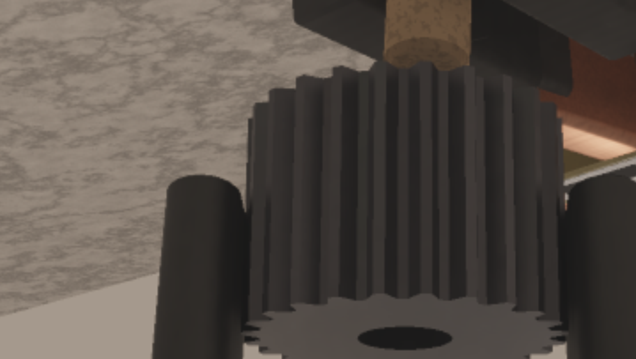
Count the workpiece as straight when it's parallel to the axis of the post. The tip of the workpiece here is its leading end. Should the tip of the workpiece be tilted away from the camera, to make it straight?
Yes

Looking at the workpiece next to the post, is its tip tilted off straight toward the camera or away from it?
Its tip is tilted off toward the camera.

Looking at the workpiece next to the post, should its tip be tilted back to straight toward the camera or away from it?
Its tip should be tilted back away from the camera.

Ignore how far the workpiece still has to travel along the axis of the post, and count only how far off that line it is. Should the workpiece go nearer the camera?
No

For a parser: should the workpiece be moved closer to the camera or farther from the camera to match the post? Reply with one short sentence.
It should be moved farther from the camera.

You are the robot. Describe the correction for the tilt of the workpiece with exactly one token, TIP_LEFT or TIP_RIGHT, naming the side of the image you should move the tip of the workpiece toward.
TIP_RIGHT

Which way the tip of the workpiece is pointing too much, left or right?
It points too much to the left.

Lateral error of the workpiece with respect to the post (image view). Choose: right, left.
Left

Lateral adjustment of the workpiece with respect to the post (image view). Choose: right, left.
Right
